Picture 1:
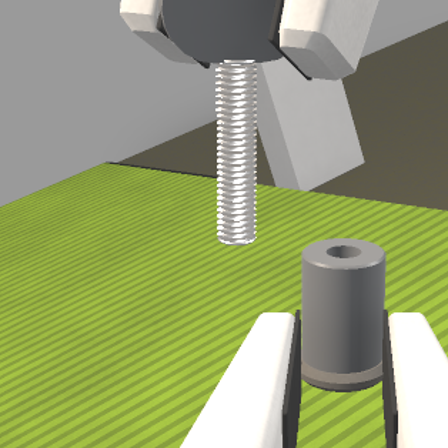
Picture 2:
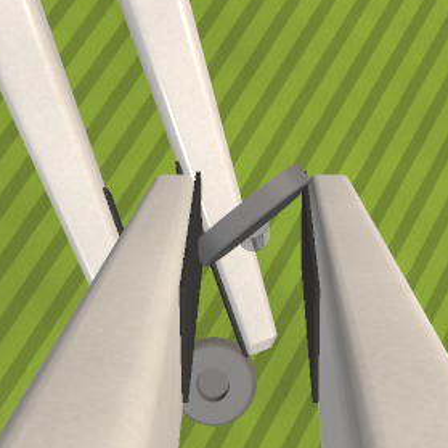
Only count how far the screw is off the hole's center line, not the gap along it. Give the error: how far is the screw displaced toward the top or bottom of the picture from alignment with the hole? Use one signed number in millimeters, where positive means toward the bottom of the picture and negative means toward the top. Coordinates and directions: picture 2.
-27.3 mm
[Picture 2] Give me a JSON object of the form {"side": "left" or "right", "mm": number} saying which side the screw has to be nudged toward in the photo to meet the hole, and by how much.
{"side": "left", "mm": 7.4}
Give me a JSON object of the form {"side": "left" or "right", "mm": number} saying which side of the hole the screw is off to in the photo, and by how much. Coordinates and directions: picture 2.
{"side": "right", "mm": 7.4}
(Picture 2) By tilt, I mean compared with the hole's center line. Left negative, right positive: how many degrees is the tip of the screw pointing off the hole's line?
2°
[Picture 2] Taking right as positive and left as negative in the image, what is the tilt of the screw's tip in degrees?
2°
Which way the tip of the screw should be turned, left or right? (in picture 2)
It should be turned to the left.
